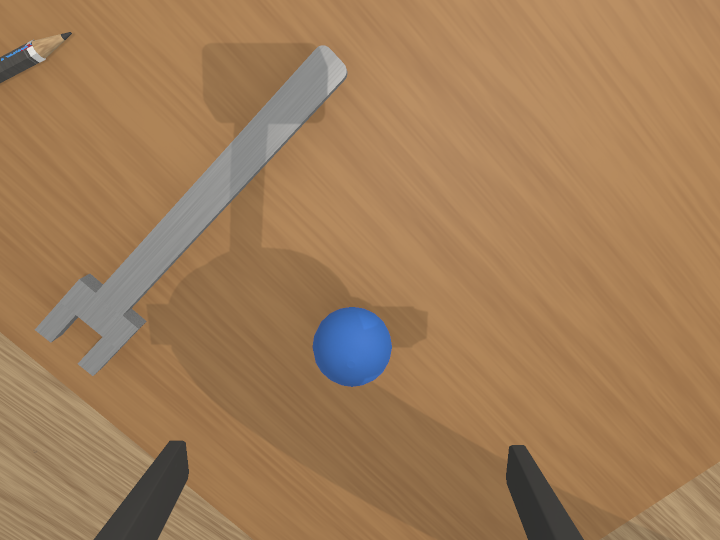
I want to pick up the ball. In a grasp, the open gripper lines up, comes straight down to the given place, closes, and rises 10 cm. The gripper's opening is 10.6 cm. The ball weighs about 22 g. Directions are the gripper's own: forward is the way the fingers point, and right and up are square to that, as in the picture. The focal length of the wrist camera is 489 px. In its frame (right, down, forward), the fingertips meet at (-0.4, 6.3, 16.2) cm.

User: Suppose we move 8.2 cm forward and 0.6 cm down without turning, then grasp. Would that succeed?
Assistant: No.

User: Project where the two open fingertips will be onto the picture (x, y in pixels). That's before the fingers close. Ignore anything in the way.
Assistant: (246, 359) and (460, 362)

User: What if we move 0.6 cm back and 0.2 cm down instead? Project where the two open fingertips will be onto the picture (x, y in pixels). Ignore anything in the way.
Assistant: (181, 476) and (512, 481)

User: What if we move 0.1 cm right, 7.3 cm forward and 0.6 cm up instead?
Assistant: (242, 345) and (468, 348)

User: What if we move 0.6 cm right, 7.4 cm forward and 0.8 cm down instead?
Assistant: (256, 372) and (476, 374)

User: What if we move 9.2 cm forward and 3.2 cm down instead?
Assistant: (254, 395) and (454, 398)

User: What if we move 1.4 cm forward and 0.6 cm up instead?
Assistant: (199, 419) and (498, 423)

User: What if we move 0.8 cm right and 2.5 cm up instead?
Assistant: (206, 390) and (541, 394)

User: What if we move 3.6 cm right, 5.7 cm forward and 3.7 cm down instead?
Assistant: (314, 446) and (543, 449)
